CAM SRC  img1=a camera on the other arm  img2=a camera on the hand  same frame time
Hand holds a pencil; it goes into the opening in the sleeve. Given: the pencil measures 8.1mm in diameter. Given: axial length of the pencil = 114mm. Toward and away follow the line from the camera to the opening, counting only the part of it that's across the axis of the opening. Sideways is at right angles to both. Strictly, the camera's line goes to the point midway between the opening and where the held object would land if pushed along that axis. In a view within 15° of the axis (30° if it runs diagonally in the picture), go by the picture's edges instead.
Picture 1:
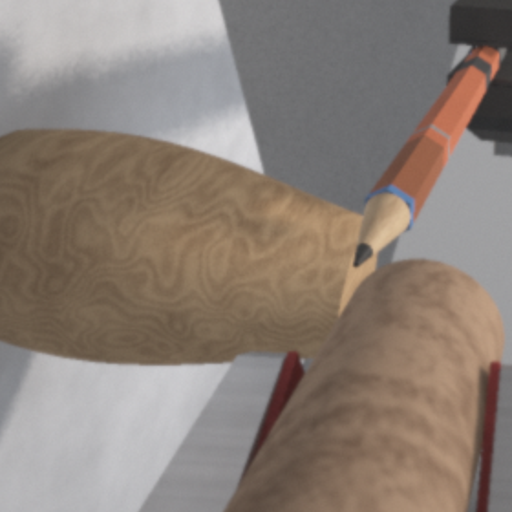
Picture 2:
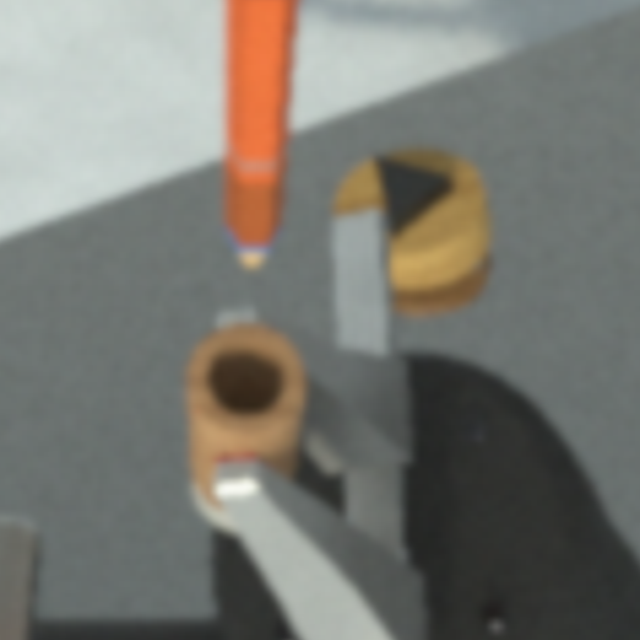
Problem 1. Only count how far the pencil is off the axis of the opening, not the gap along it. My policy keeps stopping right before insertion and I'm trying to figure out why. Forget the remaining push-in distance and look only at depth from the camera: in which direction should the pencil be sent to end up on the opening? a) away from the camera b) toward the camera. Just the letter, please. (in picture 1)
b
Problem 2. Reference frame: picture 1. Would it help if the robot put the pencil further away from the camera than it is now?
No
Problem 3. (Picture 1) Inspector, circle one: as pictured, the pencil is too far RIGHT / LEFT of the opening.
Left
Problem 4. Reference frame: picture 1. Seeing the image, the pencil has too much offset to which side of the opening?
The left
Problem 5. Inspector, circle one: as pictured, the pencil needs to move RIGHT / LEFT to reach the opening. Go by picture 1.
Right
